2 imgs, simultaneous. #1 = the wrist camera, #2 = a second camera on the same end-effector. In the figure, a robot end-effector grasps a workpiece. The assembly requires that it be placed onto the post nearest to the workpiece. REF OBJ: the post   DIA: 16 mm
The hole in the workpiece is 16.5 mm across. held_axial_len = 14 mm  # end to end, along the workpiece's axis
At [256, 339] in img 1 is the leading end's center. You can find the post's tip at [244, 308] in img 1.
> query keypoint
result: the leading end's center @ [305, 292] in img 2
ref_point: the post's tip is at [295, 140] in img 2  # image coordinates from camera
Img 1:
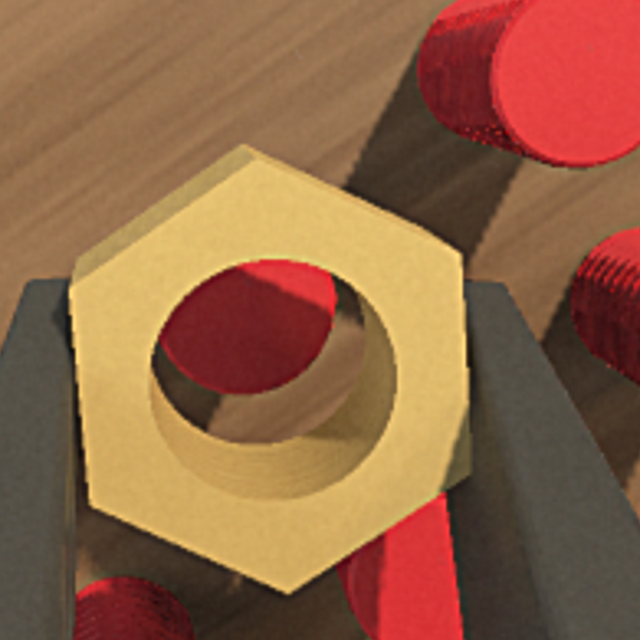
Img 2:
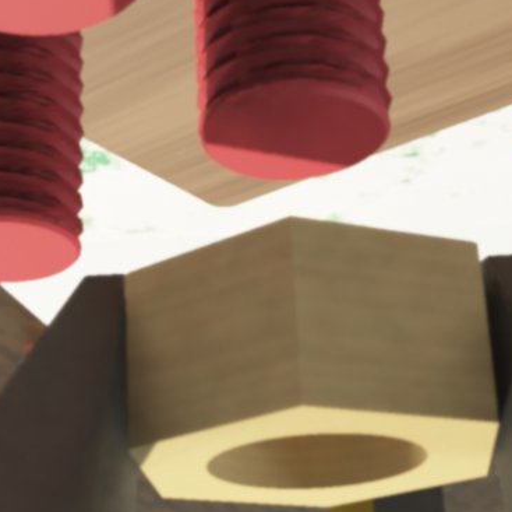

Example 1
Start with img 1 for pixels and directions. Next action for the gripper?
It's lined up and straight, so push it straight on.

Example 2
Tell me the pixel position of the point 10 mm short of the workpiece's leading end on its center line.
[268, 369]

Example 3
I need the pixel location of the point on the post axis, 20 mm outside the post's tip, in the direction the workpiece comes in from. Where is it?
[264, 360]

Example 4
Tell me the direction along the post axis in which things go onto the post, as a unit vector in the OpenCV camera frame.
[0.00, -0.18, 0.98]

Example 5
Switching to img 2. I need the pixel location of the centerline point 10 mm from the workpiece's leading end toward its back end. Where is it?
[313, 416]

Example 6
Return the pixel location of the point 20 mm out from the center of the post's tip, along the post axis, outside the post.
[310, 375]

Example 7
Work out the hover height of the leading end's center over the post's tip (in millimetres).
13 mm

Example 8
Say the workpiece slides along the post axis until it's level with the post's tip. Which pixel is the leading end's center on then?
[295, 140]

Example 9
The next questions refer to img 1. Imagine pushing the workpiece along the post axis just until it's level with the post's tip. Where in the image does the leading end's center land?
[244, 307]
